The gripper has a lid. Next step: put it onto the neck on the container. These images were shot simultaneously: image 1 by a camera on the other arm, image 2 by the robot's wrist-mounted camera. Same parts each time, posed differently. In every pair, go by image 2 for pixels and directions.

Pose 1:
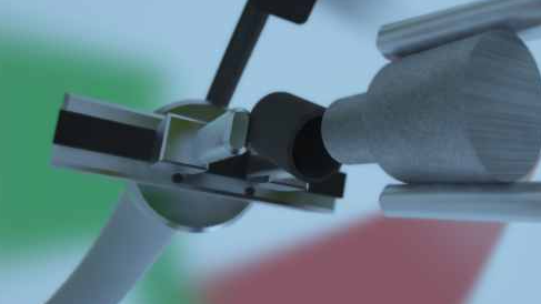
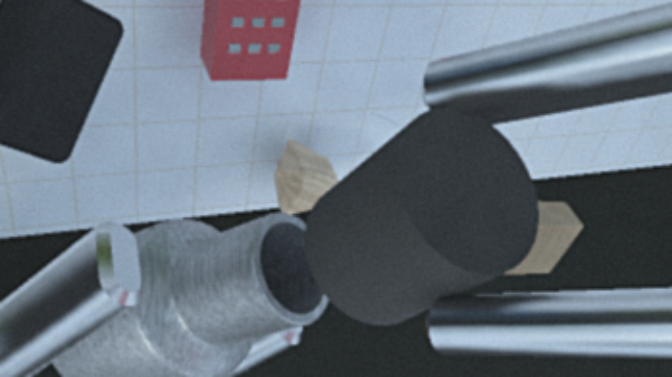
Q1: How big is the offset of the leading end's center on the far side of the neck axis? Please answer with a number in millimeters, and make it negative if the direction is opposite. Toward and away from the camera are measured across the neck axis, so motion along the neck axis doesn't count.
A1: 2.9
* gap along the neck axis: 12.1 mm

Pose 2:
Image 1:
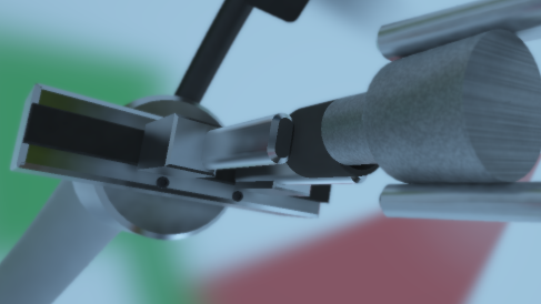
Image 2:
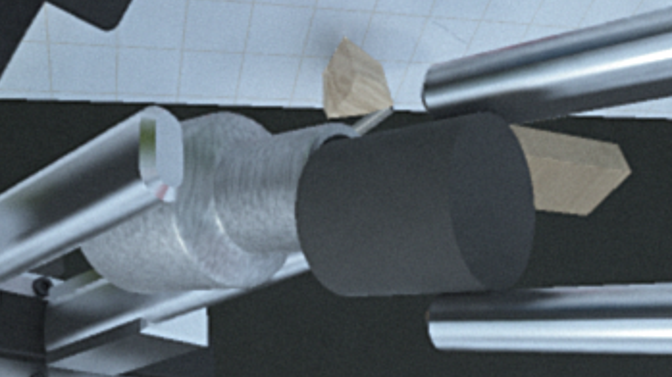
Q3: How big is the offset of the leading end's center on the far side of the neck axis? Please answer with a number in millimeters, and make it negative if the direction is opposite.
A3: -1.1
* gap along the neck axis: 0.1 mm
